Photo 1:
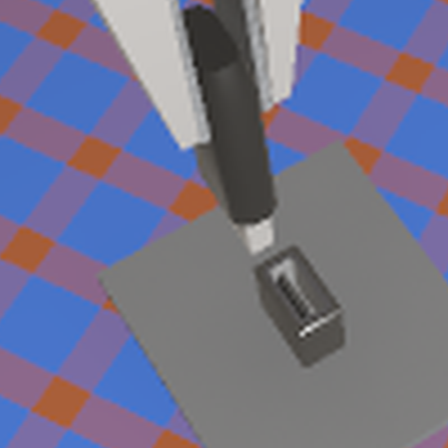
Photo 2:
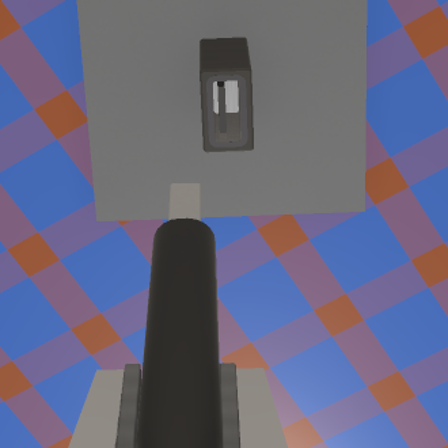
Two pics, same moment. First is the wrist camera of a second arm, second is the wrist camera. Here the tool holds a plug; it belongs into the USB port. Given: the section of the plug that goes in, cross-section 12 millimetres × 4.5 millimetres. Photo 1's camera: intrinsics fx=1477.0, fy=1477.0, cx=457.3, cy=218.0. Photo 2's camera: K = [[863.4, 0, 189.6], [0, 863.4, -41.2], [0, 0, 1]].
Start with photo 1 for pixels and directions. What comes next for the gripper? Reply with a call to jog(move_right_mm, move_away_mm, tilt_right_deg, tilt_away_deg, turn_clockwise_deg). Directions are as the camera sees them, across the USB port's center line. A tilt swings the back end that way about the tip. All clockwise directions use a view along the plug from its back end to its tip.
jog(6.6, 3.1, 0, 0, -2)
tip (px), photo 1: (246,222)
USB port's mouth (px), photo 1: (297,288)
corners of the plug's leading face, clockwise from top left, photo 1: (217,202), (240,190), (275,242), (251,255)
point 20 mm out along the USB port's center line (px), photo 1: (288,237)
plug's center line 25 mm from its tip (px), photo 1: (228,143)
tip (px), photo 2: (186,217)
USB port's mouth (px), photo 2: (227,111)
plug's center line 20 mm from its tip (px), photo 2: (184,306)
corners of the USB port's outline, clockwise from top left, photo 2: (212,81), (239,80), (241,141), (215,142)
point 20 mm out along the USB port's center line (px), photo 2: (231,166)
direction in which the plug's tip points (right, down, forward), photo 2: [0.01, -0.28, 0.96]
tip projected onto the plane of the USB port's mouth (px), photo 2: (188,115)
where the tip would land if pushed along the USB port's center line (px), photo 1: (265,309)
